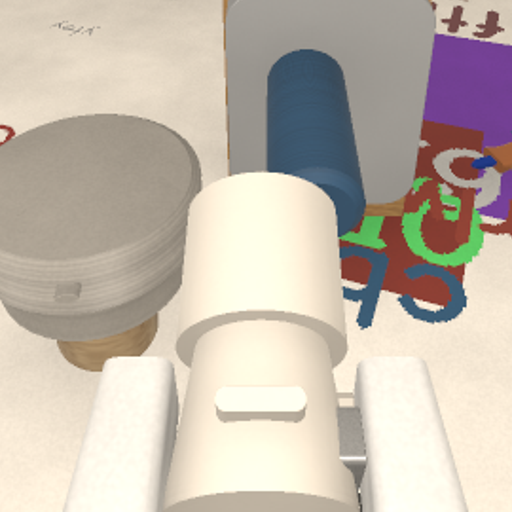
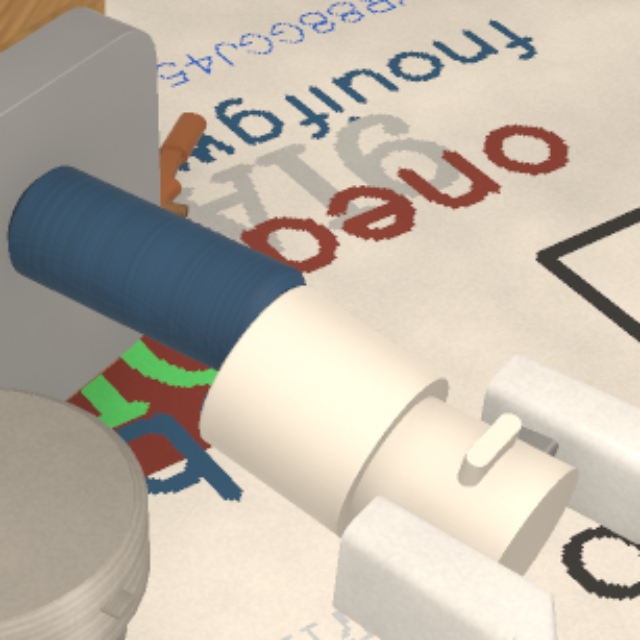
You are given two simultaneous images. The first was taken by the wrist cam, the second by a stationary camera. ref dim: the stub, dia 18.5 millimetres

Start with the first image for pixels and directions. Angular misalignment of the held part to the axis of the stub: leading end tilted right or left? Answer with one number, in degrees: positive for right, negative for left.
0
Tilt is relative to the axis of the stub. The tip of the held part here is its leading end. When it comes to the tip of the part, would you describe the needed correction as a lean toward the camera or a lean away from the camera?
Away
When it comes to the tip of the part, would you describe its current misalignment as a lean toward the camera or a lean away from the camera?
Toward
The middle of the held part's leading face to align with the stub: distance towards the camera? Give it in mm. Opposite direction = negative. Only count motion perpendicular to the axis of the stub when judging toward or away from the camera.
-2.6
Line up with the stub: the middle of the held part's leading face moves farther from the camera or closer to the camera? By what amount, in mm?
2.6 mm farther
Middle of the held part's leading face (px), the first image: (262, 215)
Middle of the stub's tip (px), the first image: (316, 213)
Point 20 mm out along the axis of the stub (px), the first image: (323, 303)
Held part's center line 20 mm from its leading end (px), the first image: (261, 325)
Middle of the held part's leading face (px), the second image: (256, 362)
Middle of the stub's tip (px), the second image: (280, 331)
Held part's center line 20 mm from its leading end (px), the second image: (369, 441)
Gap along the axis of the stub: 2.9 mm
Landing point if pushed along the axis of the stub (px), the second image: (239, 354)
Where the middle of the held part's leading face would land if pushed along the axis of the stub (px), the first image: (262, 204)
